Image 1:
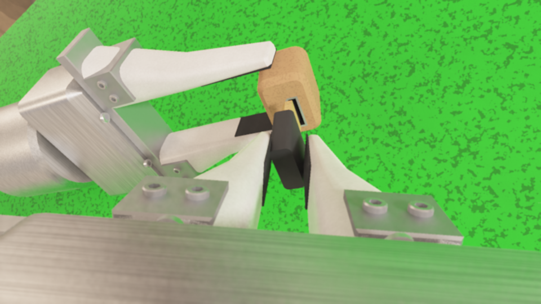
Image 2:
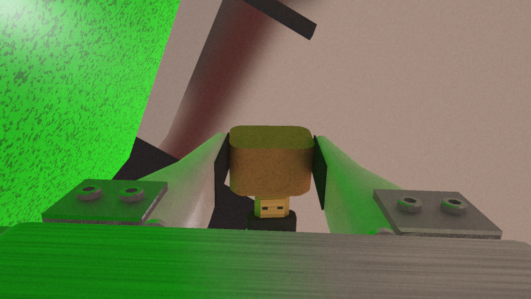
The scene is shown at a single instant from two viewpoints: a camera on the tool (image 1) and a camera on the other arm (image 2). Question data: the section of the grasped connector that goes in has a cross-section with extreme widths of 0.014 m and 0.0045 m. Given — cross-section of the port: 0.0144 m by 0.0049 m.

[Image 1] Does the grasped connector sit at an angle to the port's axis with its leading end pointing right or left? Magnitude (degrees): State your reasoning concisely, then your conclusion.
Leading end at (291, 114)
20 mm back along its center line: (288, 150)
If it were straight, that would be at (290, 150)
The difference has a component of 1.9 px left
At about 2.8 px/mm, that's 1.9 / 2.8 = 0.7 mm
Its back end leans asin(0.7 / 20) = 2° that way, so its leading end points right
Answer: 2 degrees right
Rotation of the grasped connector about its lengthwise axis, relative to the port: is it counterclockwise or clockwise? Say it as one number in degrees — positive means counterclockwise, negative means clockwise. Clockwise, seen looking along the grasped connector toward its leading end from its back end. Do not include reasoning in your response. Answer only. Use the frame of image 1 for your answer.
-1
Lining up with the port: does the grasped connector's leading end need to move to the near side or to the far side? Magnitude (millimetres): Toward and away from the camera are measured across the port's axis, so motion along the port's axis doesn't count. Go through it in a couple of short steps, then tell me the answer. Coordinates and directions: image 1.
Image 1: leading end at (291, 114), port at (294, 112)
Image 2: leading end at (272, 196), port at (262, 183)
Let g be the gap along the axis, d the offset away from image 1's camera, and s the offset to the right in image 1
s ≈ -1.5 mm
In image 1 it looks 0.7 mm out along the axis: 0.64 g + 0.77 d + 0.01 s = 0.7
In image 2 it looks 4.1 mm across the axis (right is positive): -0.93 d - 0.36 s = 4.1
Solving: g = 5.7 mm, d = -3.8 mm
Answer: 3.8 mm to the far side
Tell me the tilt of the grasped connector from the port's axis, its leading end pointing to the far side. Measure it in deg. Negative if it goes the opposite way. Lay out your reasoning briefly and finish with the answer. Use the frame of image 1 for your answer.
If it were straight, the grasped connector would be seen about 40° from end-on
It's seen about 39° from end-on
Its back end leans 40 - 39 = 1° to the near side, so its leading end points to the far side
Answer: 1
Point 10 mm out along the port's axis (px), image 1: (294, 129)
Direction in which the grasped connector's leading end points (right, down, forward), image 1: [0.09, -0.71, 0.70]
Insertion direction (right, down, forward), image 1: [0.05, -0.72, 0.69]
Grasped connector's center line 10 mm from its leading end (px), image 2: (271, 216)
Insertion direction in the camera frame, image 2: [0.03, -0.89, -0.45]
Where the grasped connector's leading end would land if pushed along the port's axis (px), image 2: (272, 183)
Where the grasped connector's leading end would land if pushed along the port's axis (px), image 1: (291, 105)
